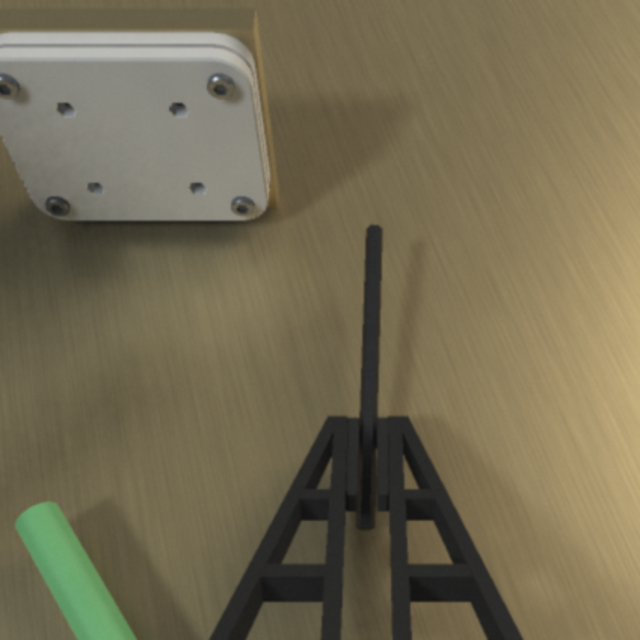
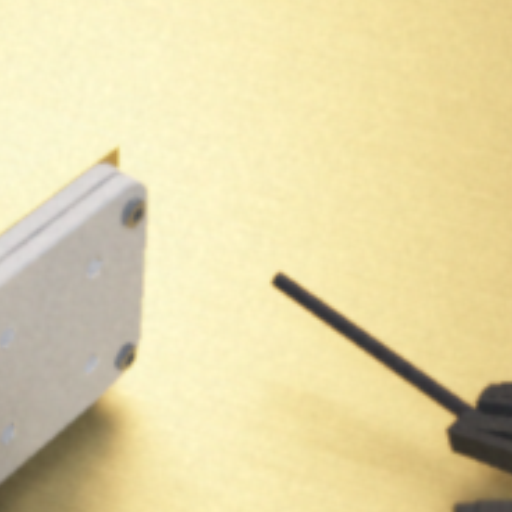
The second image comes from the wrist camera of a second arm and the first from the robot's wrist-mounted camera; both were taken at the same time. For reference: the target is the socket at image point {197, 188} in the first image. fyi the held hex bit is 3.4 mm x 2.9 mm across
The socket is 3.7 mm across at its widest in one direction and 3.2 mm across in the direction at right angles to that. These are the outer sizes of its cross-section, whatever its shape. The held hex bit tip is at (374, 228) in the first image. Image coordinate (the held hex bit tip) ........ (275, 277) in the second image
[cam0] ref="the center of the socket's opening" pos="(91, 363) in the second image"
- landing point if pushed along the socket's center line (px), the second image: (221, 249)
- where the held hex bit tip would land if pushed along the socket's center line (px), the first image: (374, 185)
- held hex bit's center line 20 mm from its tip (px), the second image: (366, 342)
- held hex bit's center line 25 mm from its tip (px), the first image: (370, 341)
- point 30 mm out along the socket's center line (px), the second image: (238, 446)
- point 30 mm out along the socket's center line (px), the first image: (182, 305)

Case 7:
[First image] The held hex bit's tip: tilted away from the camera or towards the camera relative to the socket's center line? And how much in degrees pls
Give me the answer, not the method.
9° towards

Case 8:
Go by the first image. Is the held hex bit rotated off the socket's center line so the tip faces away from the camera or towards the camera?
towards

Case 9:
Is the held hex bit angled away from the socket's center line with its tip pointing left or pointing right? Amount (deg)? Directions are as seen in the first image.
0°
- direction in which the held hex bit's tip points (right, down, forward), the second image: [-0.76, -0.58, 0.28]

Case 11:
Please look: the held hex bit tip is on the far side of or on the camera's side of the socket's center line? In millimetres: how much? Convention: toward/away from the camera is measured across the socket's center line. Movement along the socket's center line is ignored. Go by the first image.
6 mm to the camera's side

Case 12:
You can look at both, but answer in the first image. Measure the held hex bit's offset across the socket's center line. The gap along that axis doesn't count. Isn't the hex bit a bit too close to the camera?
Yes
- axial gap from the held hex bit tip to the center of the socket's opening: 12 mm

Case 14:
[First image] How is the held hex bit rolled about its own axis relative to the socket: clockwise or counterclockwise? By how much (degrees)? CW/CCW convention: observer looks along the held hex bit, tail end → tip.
Unclear from this view: probably between 7° clockwise and 24° counterclockwise. A closer look or another angle would help.

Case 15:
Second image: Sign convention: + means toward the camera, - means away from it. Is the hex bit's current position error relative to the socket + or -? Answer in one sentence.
The error is -.

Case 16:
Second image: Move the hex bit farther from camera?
No
